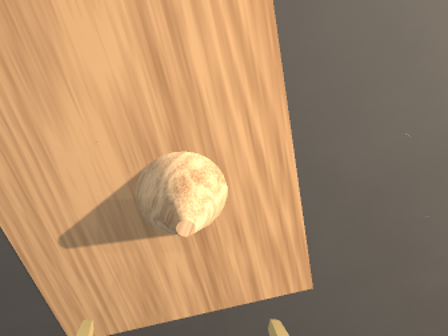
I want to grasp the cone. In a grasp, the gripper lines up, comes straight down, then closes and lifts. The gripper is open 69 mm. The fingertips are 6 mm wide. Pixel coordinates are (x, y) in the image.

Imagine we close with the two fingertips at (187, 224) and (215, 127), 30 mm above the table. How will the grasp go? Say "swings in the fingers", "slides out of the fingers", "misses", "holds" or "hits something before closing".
hits something before closing
